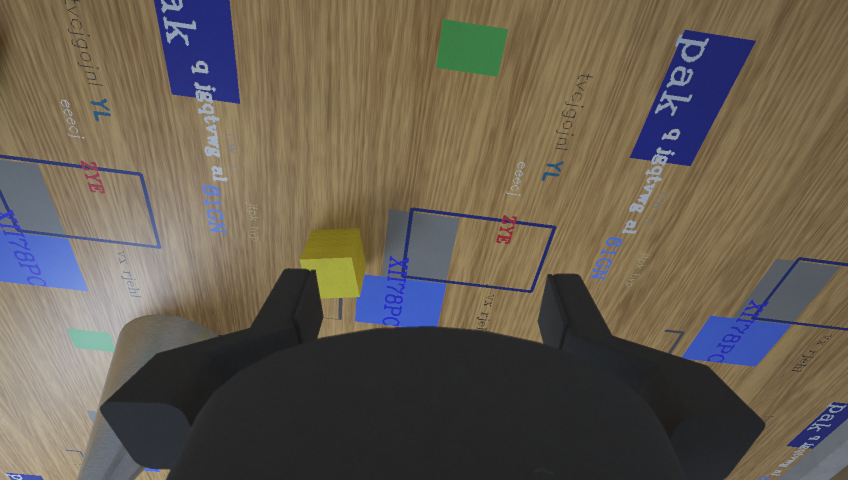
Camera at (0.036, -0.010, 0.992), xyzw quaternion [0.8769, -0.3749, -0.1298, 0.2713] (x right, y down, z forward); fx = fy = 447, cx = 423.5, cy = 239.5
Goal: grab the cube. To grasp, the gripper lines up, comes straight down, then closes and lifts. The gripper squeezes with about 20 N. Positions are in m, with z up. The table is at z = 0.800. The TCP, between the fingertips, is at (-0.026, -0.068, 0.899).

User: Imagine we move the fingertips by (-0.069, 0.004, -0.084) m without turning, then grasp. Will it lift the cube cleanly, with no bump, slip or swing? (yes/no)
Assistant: yes

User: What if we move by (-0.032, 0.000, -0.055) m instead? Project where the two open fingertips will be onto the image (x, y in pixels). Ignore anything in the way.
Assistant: (303, 245) and (454, 248)

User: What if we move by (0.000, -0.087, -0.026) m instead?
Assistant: (510, 364) and (666, 367)

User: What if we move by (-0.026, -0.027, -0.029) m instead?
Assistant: (353, 315) and (516, 318)

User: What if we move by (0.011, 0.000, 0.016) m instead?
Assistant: (333, 312) and (592, 317)
